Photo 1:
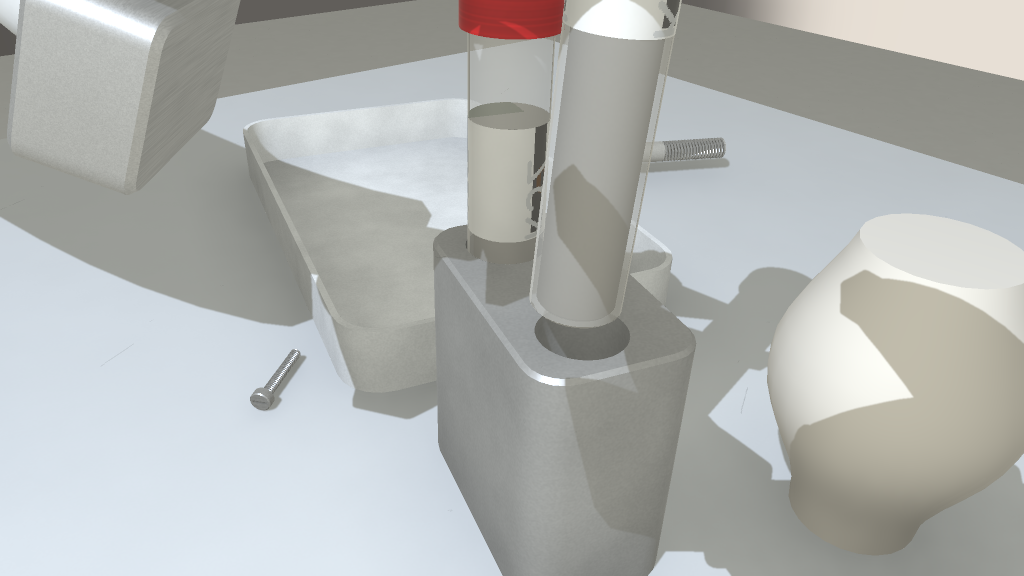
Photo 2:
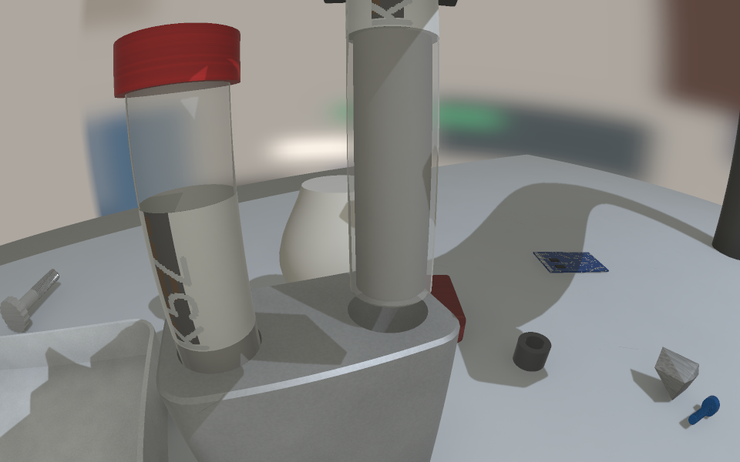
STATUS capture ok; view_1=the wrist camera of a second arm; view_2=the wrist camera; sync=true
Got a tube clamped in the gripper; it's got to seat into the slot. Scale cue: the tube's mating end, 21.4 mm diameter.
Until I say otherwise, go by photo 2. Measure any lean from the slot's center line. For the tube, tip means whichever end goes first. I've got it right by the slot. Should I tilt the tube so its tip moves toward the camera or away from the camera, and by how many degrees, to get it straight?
Tip away from the camera, 4°
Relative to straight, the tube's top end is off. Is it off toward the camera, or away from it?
away
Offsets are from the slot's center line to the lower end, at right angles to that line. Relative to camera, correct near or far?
Far
